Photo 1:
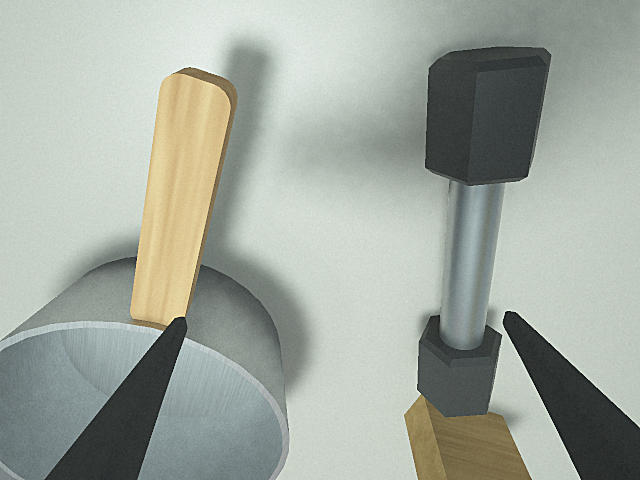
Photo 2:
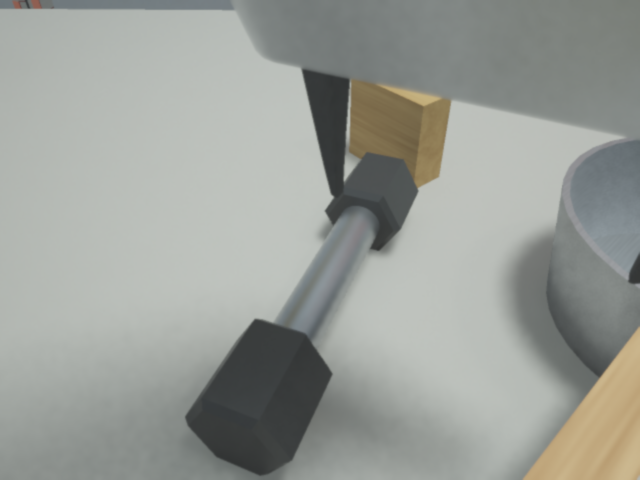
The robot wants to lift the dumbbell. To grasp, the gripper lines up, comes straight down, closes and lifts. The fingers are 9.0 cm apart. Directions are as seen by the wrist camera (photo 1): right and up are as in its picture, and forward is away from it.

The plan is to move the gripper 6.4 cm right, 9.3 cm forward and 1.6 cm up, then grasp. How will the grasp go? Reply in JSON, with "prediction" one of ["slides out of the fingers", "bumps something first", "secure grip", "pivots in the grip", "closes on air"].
{"prediction": "secure grip"}

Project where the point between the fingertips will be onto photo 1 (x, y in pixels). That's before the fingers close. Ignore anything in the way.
(459, 252)
